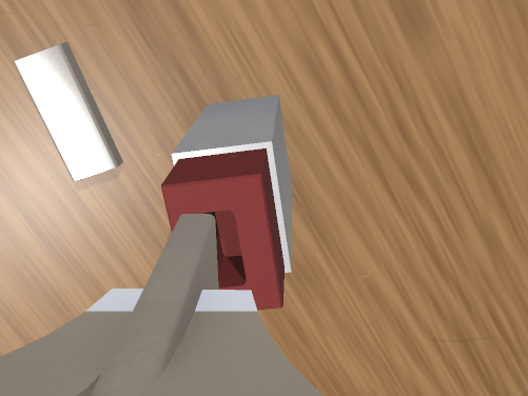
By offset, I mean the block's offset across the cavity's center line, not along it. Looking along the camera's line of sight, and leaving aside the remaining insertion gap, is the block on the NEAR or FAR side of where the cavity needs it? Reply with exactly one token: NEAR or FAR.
NEAR

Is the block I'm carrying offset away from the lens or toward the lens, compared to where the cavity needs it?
It's offset toward the lens.

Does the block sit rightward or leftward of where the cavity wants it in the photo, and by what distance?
Leftward, 4 mm

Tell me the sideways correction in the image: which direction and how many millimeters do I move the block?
Right, 4 mm

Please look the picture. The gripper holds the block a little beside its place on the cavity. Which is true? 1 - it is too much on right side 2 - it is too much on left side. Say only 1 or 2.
2

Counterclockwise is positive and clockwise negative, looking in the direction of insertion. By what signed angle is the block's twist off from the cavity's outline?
-8°
